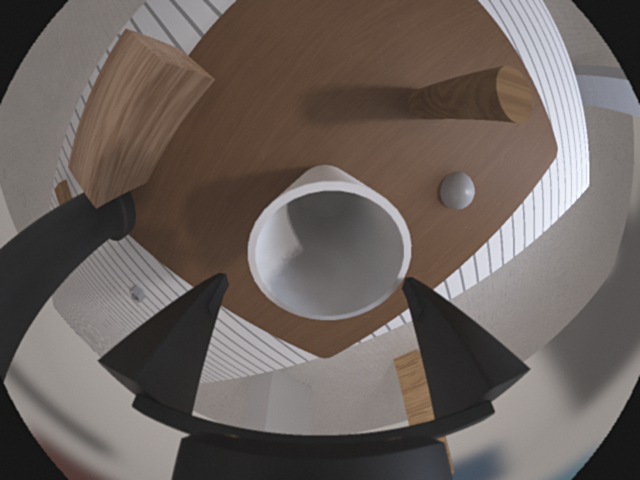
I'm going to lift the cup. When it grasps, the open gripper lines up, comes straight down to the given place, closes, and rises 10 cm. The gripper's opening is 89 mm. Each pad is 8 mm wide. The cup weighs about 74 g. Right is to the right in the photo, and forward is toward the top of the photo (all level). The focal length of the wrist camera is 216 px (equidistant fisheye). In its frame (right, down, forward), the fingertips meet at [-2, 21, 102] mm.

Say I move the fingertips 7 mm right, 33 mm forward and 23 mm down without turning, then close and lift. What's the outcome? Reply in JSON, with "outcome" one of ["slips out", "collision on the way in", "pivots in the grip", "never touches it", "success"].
{"outcome": "success"}
